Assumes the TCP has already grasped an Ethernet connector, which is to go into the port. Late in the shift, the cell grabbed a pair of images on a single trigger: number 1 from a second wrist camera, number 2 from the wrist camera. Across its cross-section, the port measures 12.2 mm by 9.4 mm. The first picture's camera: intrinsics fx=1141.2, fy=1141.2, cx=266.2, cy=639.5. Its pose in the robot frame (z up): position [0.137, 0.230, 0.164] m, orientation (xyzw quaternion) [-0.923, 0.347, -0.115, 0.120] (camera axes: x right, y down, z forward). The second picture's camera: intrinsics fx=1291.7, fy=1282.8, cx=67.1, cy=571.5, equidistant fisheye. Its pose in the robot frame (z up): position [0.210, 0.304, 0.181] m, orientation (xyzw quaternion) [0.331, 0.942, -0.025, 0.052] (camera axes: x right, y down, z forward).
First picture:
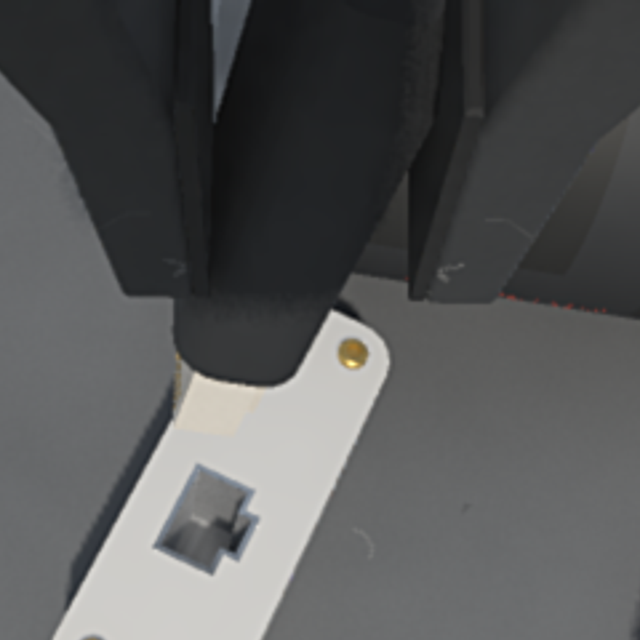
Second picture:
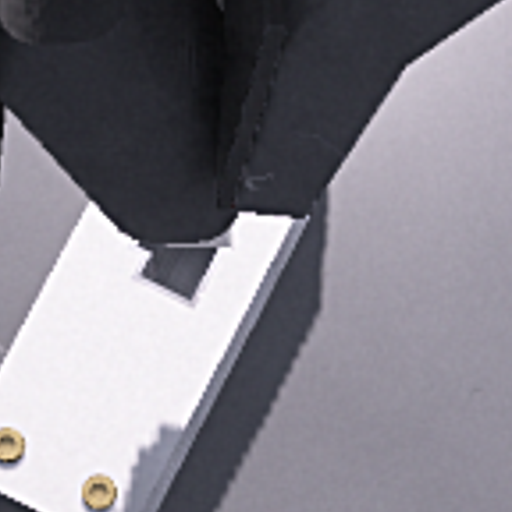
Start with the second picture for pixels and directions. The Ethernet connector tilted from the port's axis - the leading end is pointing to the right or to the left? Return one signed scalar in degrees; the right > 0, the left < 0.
8

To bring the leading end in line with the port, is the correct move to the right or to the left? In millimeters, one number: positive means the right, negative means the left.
-2.2

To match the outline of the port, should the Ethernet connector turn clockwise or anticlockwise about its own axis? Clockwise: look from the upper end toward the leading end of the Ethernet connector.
Clockwise

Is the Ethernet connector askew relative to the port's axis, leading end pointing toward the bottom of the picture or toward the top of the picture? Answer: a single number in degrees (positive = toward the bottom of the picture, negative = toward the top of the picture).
-1

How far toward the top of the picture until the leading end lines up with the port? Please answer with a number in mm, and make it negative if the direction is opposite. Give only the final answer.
2.5

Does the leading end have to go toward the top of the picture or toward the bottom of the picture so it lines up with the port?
Up
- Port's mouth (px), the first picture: (204, 518)
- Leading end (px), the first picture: (204, 386)
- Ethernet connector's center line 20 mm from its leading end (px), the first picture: (251, 274)
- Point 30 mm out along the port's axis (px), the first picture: (226, 407)
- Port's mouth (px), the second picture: (187, 246)
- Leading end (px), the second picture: (202, 193)
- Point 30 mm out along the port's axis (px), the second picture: (180, 170)
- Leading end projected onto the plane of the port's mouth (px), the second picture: (205, 265)
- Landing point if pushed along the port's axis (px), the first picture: (187, 501)

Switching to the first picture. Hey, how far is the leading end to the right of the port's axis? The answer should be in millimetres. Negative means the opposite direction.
-2.7

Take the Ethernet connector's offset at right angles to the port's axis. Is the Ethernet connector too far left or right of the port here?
left

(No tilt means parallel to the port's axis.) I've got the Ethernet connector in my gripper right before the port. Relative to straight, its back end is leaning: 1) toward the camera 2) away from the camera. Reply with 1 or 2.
2

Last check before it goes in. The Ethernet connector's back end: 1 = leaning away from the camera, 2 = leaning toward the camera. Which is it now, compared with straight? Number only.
1
